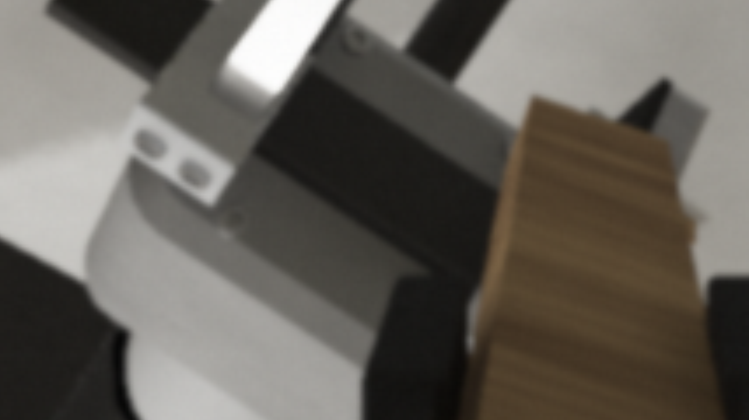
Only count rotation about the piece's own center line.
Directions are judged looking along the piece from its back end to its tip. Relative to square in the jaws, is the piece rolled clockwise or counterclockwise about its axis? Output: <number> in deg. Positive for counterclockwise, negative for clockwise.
-19

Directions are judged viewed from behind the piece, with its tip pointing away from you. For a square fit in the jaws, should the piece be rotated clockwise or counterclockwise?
counterclockwise
